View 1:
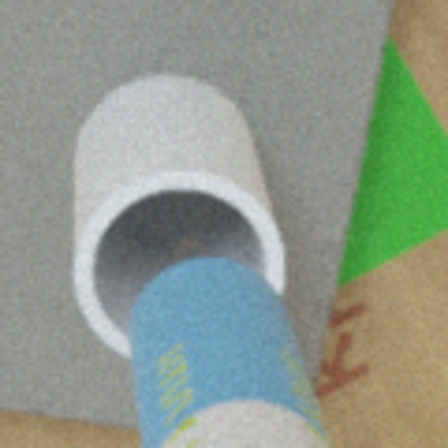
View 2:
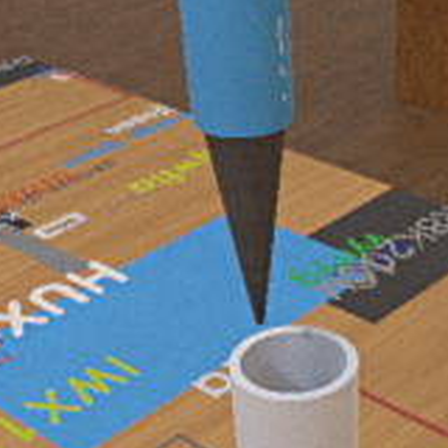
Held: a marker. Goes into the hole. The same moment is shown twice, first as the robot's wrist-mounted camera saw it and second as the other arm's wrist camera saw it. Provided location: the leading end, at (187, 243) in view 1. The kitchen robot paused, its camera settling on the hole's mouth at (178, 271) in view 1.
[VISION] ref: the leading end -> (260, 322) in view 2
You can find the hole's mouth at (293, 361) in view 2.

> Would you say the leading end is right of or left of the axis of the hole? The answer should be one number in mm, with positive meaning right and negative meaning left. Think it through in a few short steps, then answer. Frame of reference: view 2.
Leading end at (260, 322), hole at (293, 361)
Gap along the axis ≈ 7.3 mm
Pushed straight in, it lands at (263, 365)
Its miss has a component of 30.3 px left
Scale that way ≈ 6.91 px/mm
Offset = 30.3 / 6.91 = 4.4 mm
=> -4.4
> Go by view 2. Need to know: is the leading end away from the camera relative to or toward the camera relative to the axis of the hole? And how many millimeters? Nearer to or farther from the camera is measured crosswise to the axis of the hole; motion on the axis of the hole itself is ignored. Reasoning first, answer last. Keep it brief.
View 2: leading end at (260, 322), hole at (293, 361)
View 1: leading end at (187, 243), hole at (178, 271)
Let g be the gap along the axis, d the offset away from view 2's camera, and s the offset to the right in view 2
s ≈ -4.4 mm
In view 2 it looks 5.6 mm out along the axis: 0.82 g + 0.57 d + 0.01 s = 5.6
In view 1 it looks 1.1 mm across the axis (right is positive): 0.92 d - 0.39 s = 1.1
Solving: g = 7.3 mm, d = -0.7 mm
=> Toward, 0.7 mm
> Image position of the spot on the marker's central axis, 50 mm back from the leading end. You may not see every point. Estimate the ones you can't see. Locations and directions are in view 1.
(225, 409)
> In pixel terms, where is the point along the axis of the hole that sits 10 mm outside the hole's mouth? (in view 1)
(182, 299)
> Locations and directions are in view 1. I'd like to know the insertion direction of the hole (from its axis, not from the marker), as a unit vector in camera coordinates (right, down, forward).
[0.19, -0.29, 0.94]
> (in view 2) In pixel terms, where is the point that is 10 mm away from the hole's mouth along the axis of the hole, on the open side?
(290, 302)
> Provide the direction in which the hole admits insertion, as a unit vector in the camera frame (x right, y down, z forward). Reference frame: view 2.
[0.02, 0.77, 0.64]
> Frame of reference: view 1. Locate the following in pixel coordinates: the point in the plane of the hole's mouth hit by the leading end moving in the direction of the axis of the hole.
(184, 224)
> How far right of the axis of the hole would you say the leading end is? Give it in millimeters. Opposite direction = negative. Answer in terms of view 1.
+0.2
